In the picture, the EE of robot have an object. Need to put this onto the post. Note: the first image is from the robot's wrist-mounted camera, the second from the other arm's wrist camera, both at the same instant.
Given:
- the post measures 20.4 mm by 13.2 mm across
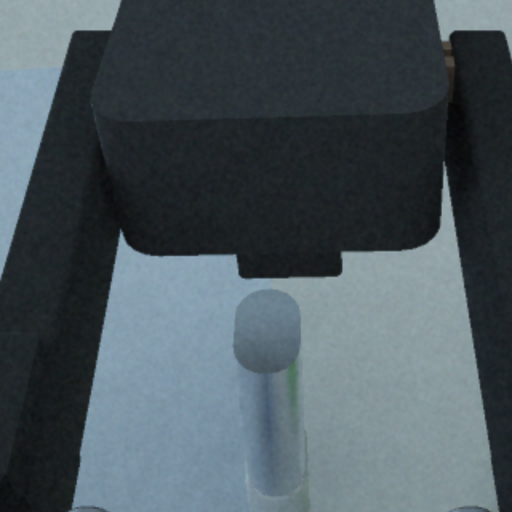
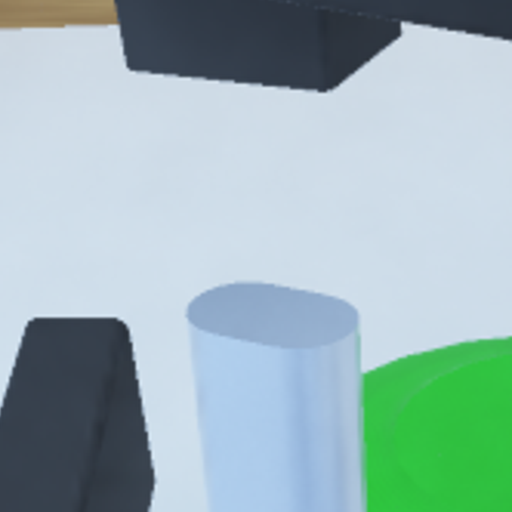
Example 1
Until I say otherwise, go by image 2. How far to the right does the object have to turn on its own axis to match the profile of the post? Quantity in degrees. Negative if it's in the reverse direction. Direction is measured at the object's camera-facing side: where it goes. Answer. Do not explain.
1
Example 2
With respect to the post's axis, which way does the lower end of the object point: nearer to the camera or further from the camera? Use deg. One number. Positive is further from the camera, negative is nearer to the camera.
0
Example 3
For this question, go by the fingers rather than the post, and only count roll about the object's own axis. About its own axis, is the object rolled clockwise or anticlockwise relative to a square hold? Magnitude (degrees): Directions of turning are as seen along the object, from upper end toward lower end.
Clockwise, 1°
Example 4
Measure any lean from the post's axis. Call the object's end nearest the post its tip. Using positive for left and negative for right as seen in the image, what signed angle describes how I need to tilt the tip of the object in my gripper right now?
3°
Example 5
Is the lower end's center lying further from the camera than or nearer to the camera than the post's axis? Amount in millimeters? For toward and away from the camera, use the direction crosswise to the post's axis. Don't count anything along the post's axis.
Further, 5.8 mm
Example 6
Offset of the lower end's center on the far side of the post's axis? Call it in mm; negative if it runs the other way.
5.8
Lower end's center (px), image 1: (292, 226)
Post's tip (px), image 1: (267, 329)
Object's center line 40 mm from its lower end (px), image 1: (277, 42)
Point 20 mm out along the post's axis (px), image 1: (262, 264)
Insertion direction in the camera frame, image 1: [0.02, 0.75, 0.66]
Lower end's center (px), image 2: (265, 52)
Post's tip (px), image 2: (272, 314)
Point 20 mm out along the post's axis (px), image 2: (260, 148)
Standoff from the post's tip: 28.4 mm
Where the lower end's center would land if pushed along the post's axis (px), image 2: (282, 290)
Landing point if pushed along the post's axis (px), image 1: (295, 322)
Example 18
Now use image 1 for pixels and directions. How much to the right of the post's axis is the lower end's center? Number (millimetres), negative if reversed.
5.8
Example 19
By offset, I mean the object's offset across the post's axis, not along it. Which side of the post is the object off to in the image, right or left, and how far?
Right, 5.8 mm
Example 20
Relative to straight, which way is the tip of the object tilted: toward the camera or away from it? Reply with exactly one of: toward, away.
toward
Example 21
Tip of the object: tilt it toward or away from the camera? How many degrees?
Away, 3°
